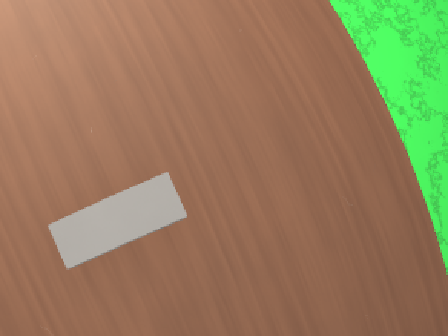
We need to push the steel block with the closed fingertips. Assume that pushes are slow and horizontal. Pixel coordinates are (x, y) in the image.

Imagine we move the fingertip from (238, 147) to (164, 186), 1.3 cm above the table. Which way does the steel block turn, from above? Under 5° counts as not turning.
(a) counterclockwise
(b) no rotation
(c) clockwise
b
